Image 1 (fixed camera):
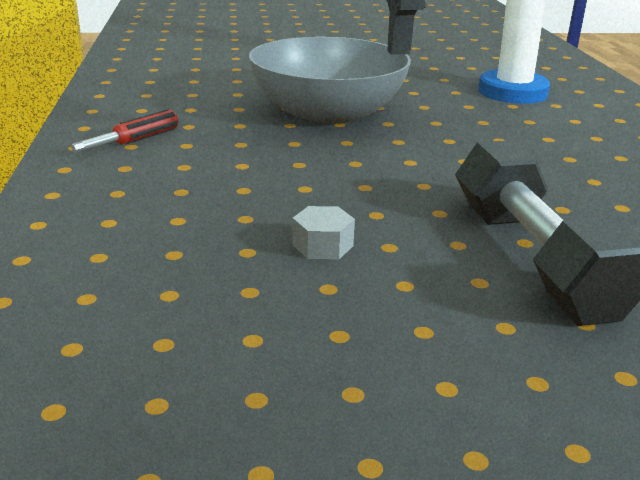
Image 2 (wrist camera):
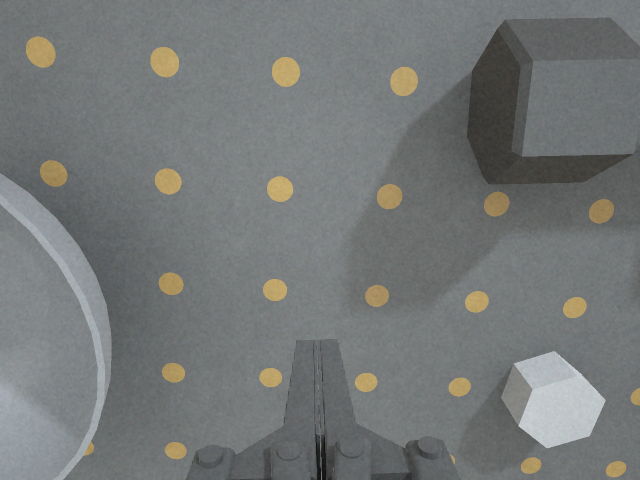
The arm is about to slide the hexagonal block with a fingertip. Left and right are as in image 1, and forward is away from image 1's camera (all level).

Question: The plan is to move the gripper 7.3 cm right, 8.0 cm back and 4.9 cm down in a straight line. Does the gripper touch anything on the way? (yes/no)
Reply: no
